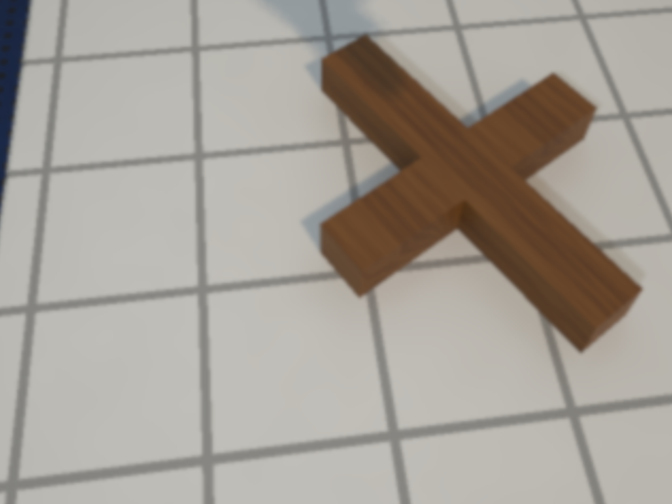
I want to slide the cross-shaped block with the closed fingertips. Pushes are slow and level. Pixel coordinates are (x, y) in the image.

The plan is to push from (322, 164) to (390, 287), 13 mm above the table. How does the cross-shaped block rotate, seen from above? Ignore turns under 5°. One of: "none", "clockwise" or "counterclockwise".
counterclockwise
